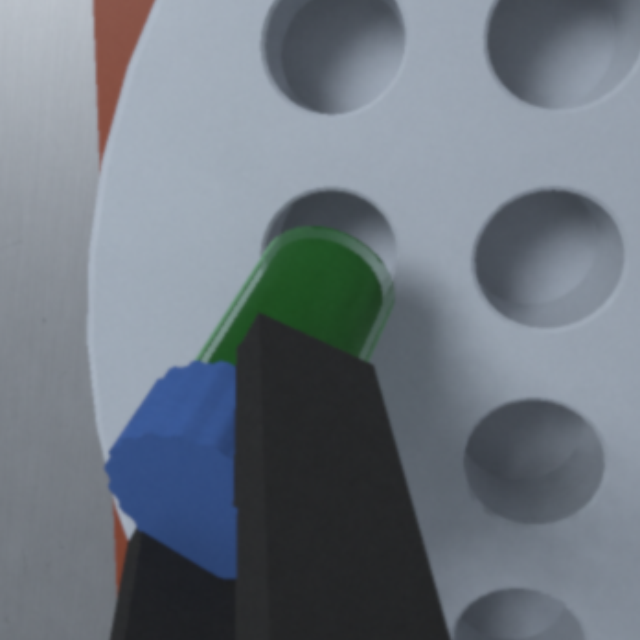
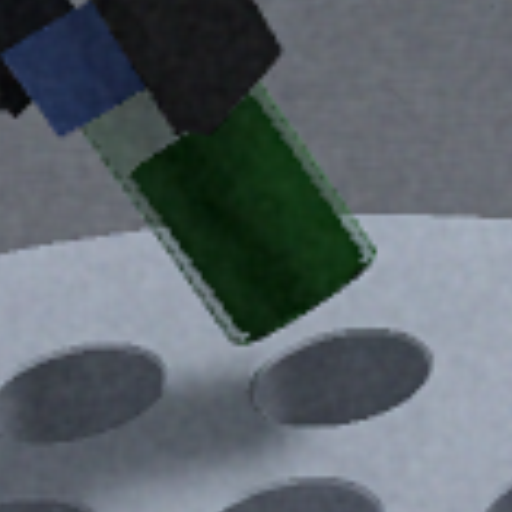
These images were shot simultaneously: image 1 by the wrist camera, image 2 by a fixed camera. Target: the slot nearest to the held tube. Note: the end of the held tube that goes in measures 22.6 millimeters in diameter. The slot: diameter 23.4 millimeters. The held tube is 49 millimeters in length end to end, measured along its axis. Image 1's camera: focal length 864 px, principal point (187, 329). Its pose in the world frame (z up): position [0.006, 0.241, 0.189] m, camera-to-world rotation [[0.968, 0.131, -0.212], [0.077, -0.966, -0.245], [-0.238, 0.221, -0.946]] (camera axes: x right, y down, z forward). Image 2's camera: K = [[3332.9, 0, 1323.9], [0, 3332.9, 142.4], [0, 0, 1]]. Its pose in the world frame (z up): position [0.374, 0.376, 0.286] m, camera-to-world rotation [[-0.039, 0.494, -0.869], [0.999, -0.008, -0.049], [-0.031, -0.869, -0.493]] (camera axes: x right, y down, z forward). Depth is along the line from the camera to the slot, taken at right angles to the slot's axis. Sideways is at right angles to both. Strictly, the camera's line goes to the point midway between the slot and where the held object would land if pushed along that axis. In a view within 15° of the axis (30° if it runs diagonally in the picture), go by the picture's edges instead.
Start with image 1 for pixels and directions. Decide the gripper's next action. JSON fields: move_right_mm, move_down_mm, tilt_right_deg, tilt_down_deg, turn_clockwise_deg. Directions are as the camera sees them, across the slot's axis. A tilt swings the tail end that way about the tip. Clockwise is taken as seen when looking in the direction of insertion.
{"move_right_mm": -0.8, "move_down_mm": -1.9, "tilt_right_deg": 14, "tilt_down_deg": -28, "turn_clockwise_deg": 0}
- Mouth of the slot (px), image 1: (329, 257)
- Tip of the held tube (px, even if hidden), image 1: (328, 280)
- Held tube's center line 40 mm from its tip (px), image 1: (230, 459)
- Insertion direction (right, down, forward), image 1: [0.24, -0.22, 0.95]
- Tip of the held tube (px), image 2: (308, 302)
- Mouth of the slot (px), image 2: (341, 376)
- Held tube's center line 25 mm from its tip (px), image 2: (201, 148)
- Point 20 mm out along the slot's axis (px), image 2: (315, 252)
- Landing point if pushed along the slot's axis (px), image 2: (325, 380)
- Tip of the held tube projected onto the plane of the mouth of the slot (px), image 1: (334, 268)
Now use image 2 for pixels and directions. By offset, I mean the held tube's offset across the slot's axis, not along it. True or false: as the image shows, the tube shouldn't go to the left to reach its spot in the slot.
True
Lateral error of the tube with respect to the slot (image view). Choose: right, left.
Left
